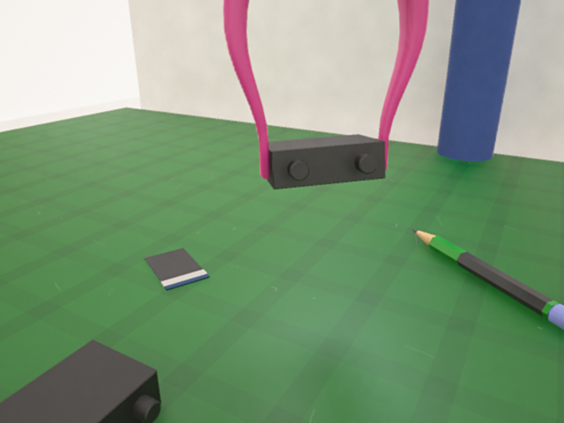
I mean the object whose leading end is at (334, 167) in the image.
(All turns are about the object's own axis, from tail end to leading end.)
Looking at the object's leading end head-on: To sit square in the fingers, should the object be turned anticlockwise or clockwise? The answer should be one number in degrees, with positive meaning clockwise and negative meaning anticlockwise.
+3
